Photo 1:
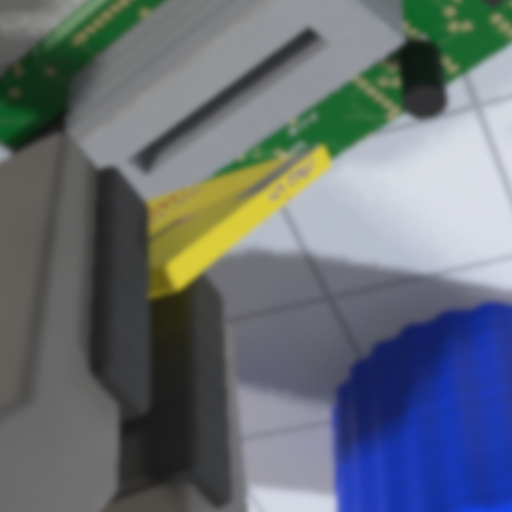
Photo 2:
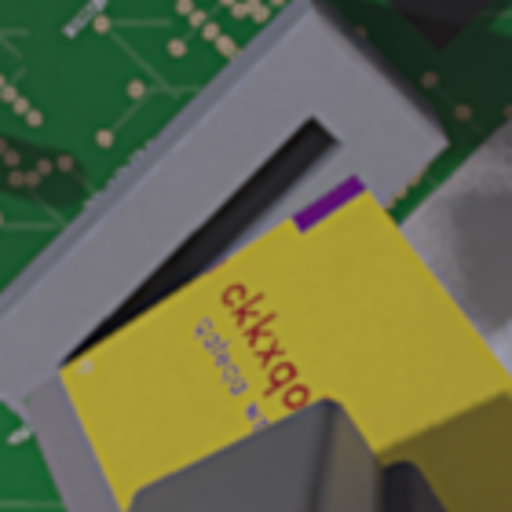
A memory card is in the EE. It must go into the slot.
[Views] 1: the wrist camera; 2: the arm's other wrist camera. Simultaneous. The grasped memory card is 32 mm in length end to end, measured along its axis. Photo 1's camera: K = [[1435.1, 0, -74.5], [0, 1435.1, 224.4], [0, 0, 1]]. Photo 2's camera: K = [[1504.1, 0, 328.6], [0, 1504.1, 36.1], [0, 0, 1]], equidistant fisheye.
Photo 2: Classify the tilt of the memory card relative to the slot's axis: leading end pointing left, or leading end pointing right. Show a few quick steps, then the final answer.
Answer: Leading end at (193, 294)
10 mm back along its center line: (258, 407)
If it were straight, that would be at (180, 354)
The difference has a component of 87.6 px right
At about 18.59 px/mm, that's 87.6 / 18.59 = 4.7 mm
Its rear end leans asin(4.7 / 10) = 28° that way, so its leading end points left
Final answer: left

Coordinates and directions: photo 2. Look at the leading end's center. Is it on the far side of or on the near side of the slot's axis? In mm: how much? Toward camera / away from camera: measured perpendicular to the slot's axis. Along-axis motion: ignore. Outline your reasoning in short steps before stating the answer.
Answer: Photo 2: leading end at (193, 294), slot at (196, 259)
Photo 1: leading end at (215, 189), slot at (223, 105)
Let g be the gap along the axis, d the offset away from photo 2's camera, and s the offset to the right in photo 2
s ≈ 0.2 mm
In photo 2 it looks 2.1 mm out along the axis: 0.3 g + 0.95 d = 2.1
In photo 1 it looks 8.0 mm out along the axis: 0.65 g - 0.74 d - 0.16 s = 8.0
Solving: g = 10.9 mm, d = -1.2 mm
Final answer: near side, 1.2 mm

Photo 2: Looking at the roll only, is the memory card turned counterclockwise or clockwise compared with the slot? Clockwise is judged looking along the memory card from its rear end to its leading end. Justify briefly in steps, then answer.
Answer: Across its leading end, its midline runs from (28, 404) to (360, 181)
Matched to the slot, that would run from (59, 425) to (335, 153)
So it's rolled about 15° clockwise
Final answer: clockwise
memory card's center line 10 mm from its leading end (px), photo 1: (169, 222)
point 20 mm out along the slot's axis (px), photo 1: (219, 248)
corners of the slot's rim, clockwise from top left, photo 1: (125, 160), (308, 26), (330, 44), (146, 175)
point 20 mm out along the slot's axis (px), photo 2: (173, 368)
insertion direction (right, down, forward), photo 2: [-0.02, -0.15, 0.99]
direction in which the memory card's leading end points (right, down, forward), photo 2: [-0.42, -0.50, 0.76]
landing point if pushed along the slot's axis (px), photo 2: (203, 242)
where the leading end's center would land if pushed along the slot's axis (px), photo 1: (217, 114)
